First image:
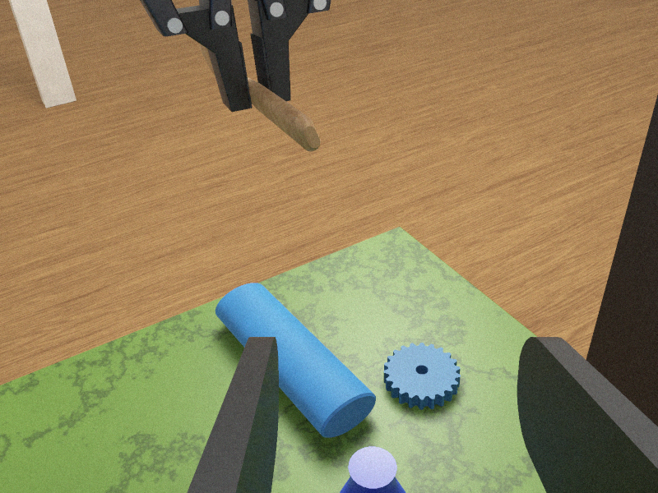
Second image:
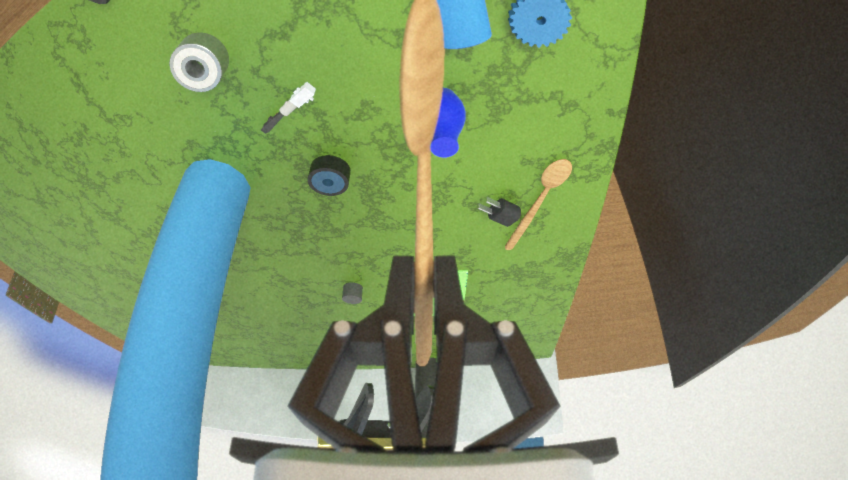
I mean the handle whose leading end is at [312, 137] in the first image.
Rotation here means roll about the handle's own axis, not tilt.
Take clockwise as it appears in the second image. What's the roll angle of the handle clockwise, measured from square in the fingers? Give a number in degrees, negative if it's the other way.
18
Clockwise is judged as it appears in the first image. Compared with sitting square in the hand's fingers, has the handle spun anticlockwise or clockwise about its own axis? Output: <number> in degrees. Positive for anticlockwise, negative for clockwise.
18
